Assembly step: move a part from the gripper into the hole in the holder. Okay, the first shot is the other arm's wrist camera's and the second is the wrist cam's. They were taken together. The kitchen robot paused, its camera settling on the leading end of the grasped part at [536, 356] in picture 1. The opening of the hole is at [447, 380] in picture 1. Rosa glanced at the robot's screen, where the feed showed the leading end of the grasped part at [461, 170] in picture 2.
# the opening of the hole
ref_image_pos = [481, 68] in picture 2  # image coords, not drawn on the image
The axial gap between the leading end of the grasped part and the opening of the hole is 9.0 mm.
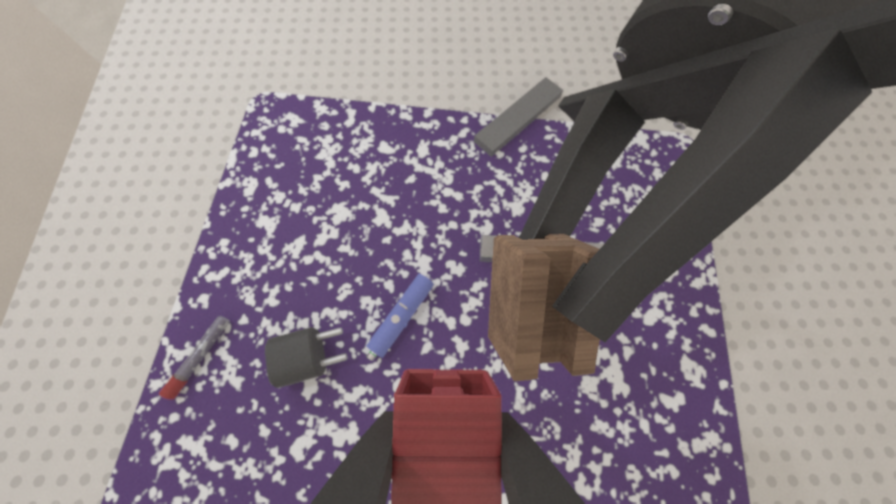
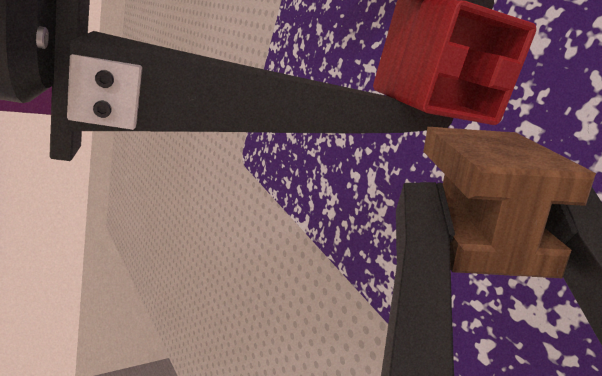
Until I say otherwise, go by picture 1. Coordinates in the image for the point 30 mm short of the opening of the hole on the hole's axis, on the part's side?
[448, 295]

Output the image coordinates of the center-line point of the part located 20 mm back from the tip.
[541, 304]

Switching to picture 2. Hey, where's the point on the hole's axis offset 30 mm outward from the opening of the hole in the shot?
[562, 88]

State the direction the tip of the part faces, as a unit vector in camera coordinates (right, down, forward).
[0.00, -0.35, 0.94]

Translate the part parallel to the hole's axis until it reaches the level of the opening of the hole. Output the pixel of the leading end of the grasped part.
[444, 161]

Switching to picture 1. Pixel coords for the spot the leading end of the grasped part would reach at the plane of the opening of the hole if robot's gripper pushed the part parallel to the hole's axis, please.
[536, 382]

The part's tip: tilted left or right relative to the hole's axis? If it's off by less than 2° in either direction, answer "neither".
left

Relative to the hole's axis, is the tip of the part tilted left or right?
left

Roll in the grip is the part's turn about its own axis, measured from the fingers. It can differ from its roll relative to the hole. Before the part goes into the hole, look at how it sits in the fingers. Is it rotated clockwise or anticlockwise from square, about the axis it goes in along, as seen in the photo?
It's rotated clockwise from square.

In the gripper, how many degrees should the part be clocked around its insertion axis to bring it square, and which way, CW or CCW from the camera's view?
5° CCW

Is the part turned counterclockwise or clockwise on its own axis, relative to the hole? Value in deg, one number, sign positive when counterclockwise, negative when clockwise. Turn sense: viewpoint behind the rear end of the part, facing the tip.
9

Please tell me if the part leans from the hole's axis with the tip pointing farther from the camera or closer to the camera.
farther

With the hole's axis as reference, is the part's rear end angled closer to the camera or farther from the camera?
closer

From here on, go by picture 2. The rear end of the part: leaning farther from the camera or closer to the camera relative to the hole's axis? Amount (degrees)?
20° closer

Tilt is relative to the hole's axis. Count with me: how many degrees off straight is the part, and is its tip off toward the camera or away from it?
20 degrees, away from the camera.
